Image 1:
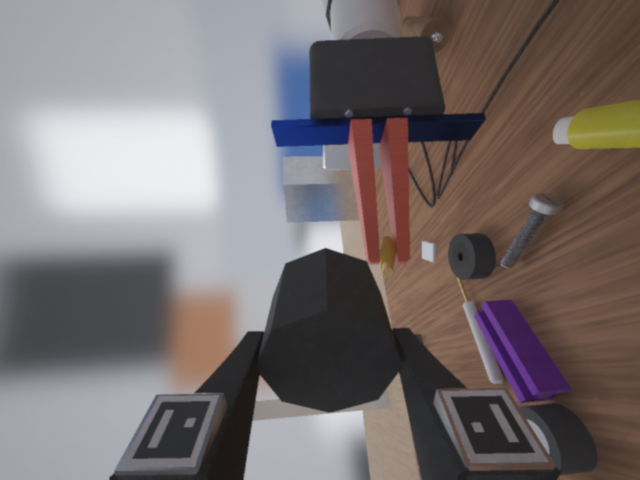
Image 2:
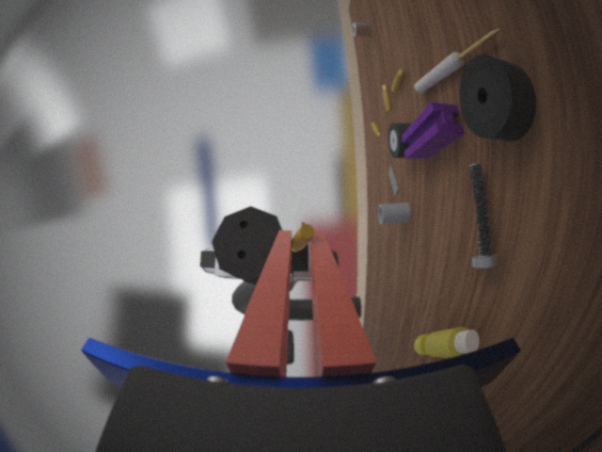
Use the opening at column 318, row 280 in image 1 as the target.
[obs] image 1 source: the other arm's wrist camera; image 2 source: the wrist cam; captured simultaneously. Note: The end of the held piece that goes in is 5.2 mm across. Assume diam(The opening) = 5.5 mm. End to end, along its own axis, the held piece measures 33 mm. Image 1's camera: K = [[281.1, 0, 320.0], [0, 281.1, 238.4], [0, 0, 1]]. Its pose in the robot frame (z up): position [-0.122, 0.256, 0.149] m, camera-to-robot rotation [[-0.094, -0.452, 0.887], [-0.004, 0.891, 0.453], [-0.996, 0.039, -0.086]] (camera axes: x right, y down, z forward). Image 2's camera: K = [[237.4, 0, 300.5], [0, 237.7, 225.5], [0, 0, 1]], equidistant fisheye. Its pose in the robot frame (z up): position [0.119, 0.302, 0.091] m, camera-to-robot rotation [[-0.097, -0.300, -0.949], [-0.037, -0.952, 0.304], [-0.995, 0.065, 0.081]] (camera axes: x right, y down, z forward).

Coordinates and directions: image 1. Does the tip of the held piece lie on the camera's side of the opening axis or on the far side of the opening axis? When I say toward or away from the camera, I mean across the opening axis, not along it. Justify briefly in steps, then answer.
Image 1: tip at (387, 272), opening at (318, 280)
Image 2: tip at (295, 247), opening at (241, 254)
Let g be the gap along the axis, d the offset away from image 1's camera, and s the offset to the right in image 1
s ≈ 32.4 mm
In image 1 it looks 4.3 mm out along the axis: 0.58 g - 0.8 d + 0.18 s = 4.3
In image 2 it looks -21.9 mm across the axis (down is positive): -0.9 d - 0.44 s = -21.9
Solving: g = 9.1 mm, d = 8.5 mm
Final answer: far side

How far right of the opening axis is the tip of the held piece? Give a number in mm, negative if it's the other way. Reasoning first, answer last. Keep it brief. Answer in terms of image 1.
Tip at (387, 272), opening at (318, 280)
Gap along the axis ≈ 9.0 mm
Pushed straight in, it lands at (392, 283)
Its miss has a component of 72.3 px right
Scale that way ≈ 2.23 px/mm
Offset = 72.3 / 2.23 = 32.4 mm
Final answer: 32.4

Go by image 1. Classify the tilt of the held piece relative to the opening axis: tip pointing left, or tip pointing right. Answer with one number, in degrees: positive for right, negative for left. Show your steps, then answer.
Tip at (387, 272)
30 mm back along its center line: (386, 243)
If it were straight, that would be at (376, 243)
The difference has a component of 9.7 px right
At about 1.77 px/mm, that's 9.7 / 1.77 = 5.5 mm
Its tail end leans asin(5.5 / 30) = 11° that way, so its tip points left
Final answer: -11
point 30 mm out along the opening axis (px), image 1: (318, 248)
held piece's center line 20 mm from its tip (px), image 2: (301, 238)
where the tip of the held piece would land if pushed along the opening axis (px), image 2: (295, 250)

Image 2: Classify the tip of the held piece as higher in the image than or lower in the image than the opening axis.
higher

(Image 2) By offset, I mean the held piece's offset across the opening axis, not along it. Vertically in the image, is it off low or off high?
High
